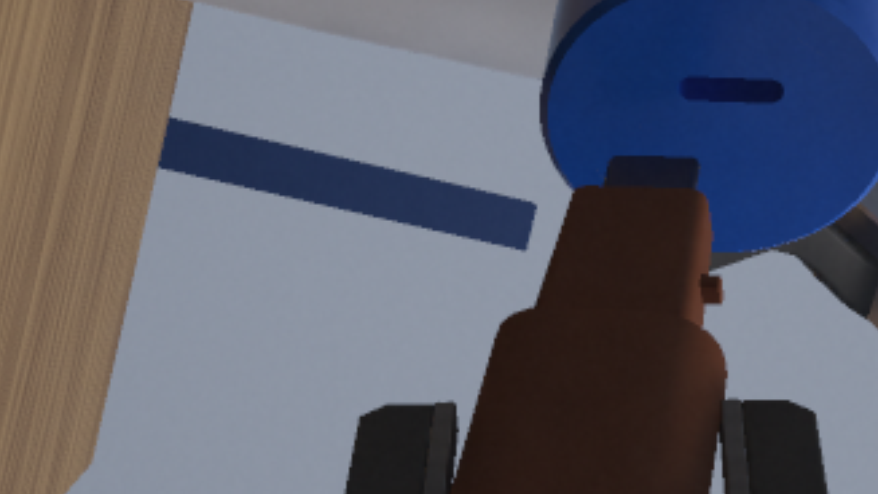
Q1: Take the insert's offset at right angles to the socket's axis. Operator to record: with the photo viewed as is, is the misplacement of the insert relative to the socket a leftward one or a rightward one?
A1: Leftward

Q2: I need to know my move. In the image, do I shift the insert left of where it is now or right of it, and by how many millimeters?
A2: Right of it, 8 mm

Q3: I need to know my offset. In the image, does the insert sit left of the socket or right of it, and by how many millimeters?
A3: Left of it, 8 mm

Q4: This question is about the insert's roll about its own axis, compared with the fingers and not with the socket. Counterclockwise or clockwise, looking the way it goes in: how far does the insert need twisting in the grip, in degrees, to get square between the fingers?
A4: clockwise, 8 degrees

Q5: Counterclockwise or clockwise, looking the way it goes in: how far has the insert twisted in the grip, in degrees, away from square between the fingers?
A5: counterclockwise, 8 degrees

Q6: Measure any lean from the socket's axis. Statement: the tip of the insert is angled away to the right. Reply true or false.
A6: true

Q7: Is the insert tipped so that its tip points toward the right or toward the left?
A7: Its tip points toward the right.

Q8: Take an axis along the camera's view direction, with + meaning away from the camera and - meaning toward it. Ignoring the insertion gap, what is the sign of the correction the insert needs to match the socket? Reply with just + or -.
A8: -

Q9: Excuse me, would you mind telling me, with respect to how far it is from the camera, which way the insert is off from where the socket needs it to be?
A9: Too far from the camera

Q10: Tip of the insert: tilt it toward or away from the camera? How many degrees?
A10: Away, 6°

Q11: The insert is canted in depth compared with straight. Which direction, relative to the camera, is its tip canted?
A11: Toward the camera

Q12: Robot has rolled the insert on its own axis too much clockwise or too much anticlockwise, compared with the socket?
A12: anticlockwise

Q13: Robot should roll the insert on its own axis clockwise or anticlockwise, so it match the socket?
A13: clockwise

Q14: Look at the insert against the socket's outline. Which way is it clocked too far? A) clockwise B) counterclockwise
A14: B
